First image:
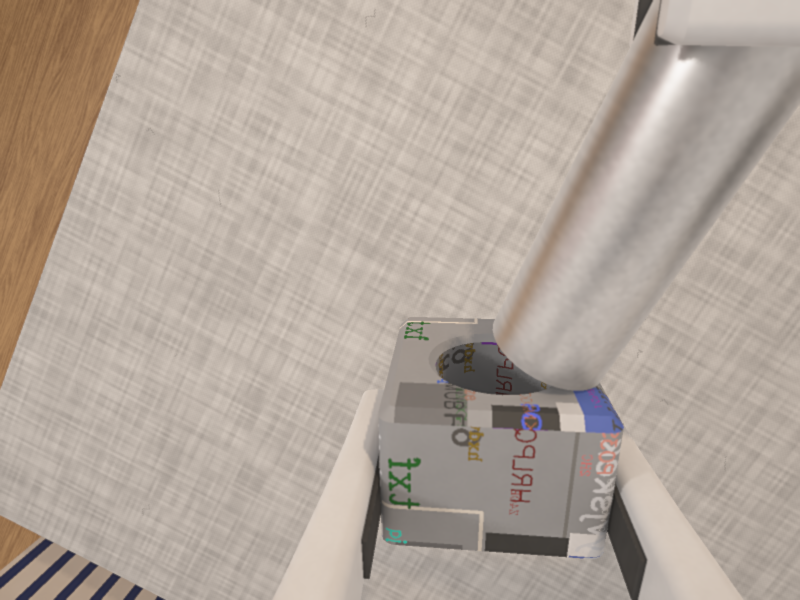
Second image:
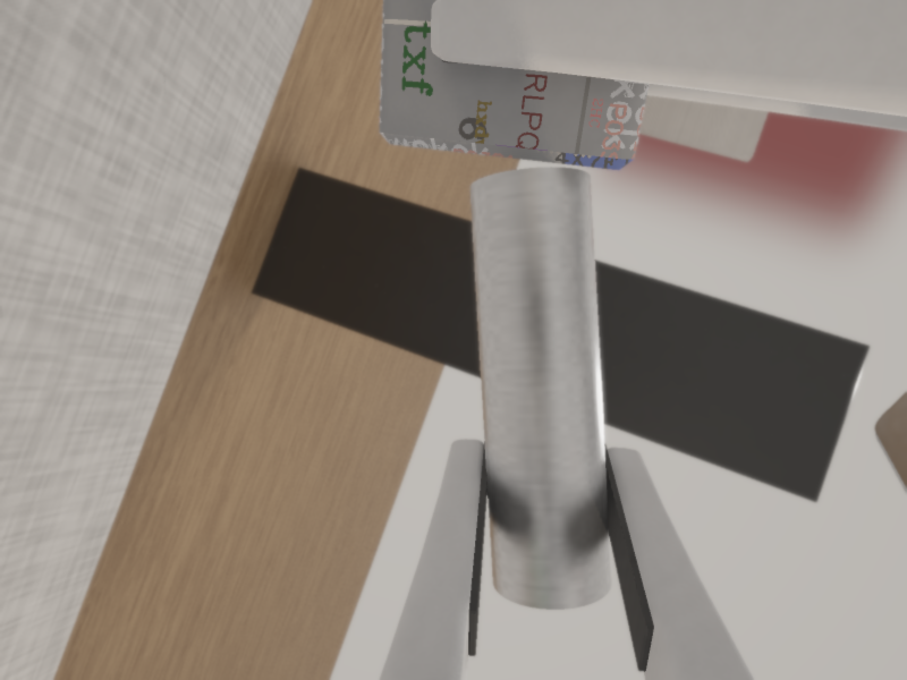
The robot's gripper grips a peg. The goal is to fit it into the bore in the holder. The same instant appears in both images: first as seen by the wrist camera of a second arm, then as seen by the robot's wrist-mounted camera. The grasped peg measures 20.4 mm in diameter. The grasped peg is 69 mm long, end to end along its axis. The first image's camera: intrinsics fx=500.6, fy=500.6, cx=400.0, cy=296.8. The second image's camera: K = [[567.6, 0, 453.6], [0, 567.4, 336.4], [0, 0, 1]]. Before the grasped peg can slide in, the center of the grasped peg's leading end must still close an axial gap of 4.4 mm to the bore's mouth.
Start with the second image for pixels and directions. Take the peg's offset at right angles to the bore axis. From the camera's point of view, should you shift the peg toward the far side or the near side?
The far side
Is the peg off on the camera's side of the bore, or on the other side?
the camera's side
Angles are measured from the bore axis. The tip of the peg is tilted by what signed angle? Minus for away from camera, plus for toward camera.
-20.2°
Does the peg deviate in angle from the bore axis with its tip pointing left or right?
left
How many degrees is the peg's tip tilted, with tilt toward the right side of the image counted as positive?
-10.5°
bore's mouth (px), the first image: [495, 360]
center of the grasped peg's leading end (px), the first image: [547, 346]
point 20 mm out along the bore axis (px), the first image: [502, 255]
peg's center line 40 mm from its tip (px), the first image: [682, 122]
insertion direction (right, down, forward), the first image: [0.01, 0.94, 0.33]
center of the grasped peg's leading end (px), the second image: [529, 183]
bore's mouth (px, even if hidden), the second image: [526, 152]
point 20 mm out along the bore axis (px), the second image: [513, 258]
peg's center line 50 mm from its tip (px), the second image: [545, 473]
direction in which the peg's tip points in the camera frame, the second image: [-0.06, -1.00, -0.03]
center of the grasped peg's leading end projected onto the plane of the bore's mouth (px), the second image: [532, 156]
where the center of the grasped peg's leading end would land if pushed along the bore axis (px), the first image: [545, 369]
